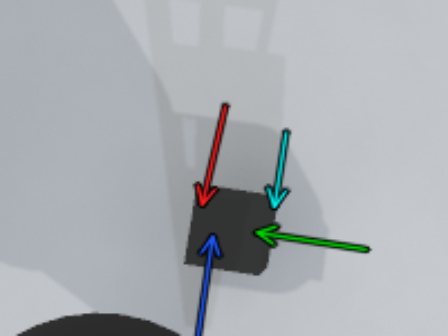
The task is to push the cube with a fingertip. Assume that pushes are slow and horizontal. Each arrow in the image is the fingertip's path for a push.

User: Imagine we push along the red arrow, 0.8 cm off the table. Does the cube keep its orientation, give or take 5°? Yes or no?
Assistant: No
